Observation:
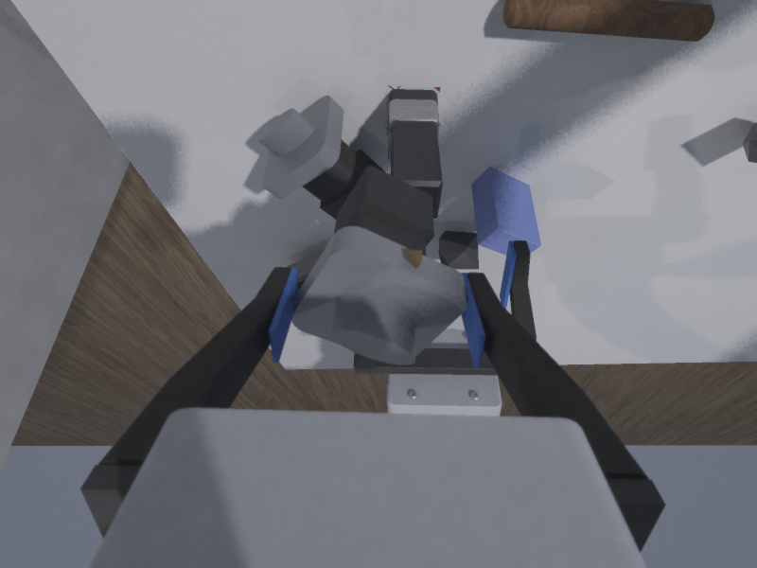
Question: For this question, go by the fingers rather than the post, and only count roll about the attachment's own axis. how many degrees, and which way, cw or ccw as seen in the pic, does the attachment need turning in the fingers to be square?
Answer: 27.5° ccw

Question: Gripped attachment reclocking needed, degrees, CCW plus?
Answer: +27.5°

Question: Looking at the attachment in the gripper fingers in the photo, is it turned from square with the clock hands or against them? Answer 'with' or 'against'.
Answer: with

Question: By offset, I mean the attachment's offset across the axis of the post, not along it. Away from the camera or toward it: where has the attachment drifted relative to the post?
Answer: Toward it

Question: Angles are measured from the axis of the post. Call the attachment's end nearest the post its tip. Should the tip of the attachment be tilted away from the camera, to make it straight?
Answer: No

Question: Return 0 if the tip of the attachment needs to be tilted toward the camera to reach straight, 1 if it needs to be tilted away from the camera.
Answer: 0

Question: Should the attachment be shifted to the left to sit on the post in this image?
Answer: No

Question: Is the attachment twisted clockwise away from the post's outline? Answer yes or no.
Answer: Yes
